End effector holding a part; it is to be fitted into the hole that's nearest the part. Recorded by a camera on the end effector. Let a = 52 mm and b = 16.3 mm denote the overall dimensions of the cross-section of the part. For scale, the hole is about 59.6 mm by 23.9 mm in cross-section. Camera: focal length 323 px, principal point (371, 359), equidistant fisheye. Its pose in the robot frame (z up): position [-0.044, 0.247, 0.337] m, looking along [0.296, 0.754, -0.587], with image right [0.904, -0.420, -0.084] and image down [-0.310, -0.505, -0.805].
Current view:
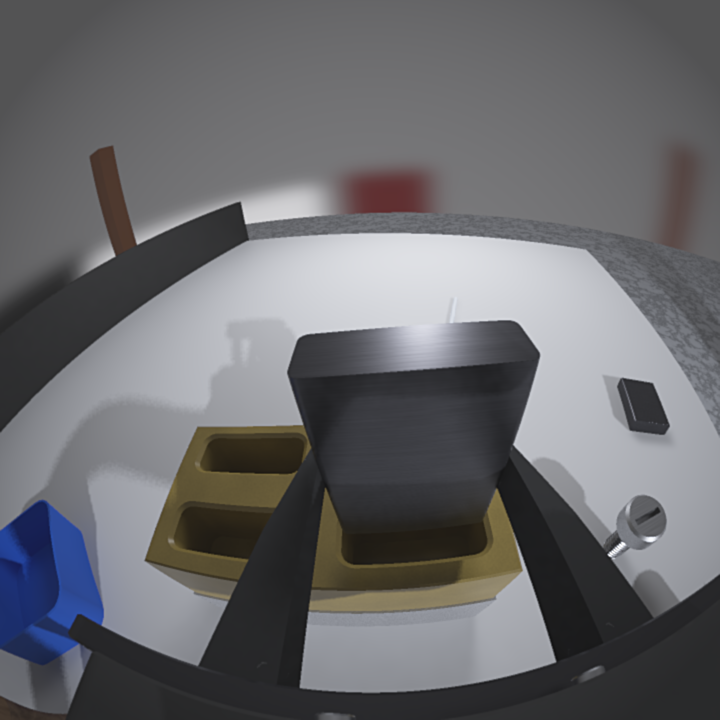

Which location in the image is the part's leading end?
(412, 510)

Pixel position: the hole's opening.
(414, 533)

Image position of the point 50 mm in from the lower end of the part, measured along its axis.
(414, 420)

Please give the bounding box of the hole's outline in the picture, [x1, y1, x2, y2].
[340, 502, 487, 563]

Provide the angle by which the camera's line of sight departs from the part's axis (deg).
27 degrees

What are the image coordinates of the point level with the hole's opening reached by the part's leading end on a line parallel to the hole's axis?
(411, 527)

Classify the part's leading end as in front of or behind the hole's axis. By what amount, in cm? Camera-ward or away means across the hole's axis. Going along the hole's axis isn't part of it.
behind, 0.27 cm

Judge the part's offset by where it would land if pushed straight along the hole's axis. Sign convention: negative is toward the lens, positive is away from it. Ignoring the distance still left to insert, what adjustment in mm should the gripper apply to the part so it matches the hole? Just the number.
-2.7

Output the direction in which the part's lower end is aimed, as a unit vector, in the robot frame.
[0.00, 0.00, -1.00]

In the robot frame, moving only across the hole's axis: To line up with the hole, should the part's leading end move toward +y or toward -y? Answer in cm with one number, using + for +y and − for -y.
-0.29

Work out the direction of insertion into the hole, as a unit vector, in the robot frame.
[0.00, 0.00, -1.00]

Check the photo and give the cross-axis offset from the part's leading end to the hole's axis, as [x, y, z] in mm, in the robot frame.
[-0.5, -2.9, 0.0]
